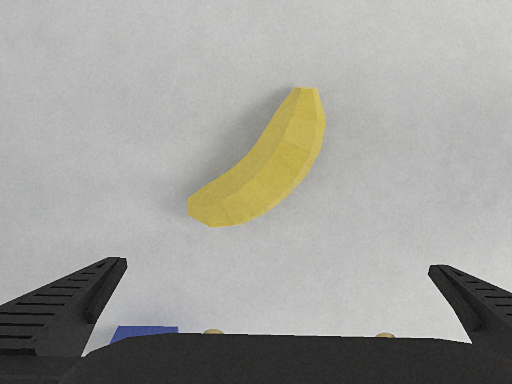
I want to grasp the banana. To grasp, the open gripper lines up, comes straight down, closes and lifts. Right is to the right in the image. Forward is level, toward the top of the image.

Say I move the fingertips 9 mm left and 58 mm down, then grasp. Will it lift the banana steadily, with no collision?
No.
